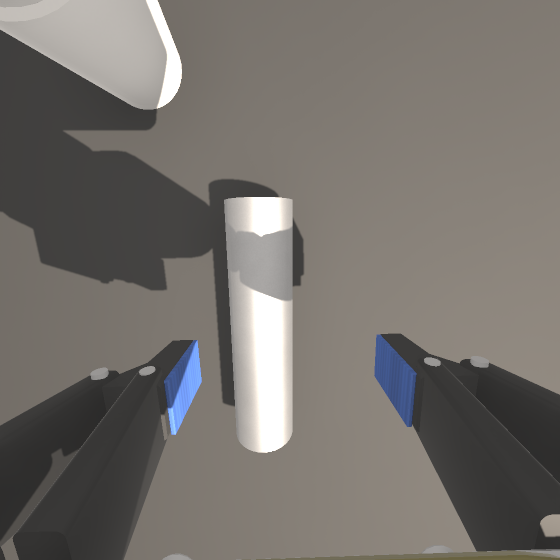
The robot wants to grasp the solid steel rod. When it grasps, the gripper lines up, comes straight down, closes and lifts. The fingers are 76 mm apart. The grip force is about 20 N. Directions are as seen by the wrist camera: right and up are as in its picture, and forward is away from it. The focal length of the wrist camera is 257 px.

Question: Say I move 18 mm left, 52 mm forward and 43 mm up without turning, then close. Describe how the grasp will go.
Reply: It swings in the fingers, since they grip too far from its center of mass.

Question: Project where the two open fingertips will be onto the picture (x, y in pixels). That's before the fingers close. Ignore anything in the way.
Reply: (197, 267) and (316, 263)

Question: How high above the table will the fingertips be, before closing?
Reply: 13 mm
